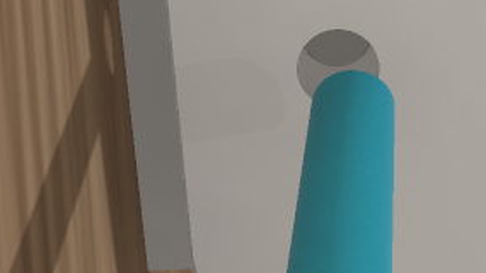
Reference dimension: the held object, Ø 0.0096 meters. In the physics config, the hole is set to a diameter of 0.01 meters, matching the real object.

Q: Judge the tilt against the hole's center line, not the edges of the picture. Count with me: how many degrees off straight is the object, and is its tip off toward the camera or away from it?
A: 9 degrees, toward the camera.
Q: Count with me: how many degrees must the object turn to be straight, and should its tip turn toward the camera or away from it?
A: 9 degrees, away from the camera.
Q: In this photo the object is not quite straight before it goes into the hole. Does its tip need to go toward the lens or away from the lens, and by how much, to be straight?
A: Away from the lens, 9°
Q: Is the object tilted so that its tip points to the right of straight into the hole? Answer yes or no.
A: yes
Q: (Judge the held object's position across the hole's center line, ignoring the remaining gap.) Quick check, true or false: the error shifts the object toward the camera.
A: False
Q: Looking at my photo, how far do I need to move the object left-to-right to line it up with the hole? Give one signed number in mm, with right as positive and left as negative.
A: -1.5 mm
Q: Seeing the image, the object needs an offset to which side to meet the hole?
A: The left
